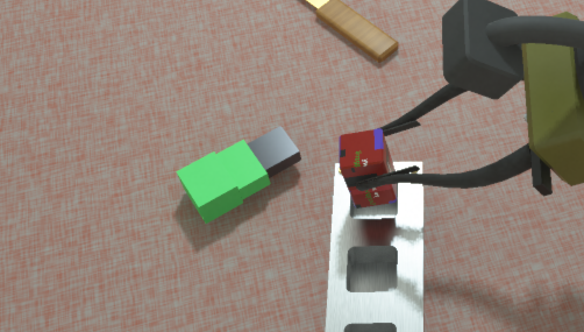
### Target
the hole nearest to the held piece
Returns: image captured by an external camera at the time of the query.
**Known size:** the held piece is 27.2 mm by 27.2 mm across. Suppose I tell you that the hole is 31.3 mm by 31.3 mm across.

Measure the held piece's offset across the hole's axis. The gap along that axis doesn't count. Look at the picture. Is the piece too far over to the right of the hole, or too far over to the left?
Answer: right
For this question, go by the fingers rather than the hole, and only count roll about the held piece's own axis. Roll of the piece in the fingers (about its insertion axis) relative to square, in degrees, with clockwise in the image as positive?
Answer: -4.6°
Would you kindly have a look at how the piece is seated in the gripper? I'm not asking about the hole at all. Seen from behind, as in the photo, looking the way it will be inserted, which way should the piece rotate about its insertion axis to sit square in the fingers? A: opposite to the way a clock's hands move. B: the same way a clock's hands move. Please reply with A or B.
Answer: B
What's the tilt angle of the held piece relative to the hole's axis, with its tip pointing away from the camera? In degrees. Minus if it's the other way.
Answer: -6.0
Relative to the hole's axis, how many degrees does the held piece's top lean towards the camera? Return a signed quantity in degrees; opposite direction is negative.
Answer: -6.0
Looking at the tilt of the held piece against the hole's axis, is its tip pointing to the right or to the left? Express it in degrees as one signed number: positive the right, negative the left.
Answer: 7.9
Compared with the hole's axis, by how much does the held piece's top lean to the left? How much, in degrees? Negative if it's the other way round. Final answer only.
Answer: 7.9
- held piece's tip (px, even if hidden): (375, 189)
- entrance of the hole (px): (374, 197)
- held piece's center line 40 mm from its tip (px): (361, 150)
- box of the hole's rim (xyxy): [349, 176, 398, 218]
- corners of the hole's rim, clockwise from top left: (351, 177), (398, 176), (398, 217), (349, 218)
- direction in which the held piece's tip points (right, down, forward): [0.14, 0.65, 0.74]
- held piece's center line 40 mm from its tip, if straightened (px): (371, 154)
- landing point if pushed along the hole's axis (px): (377, 199)
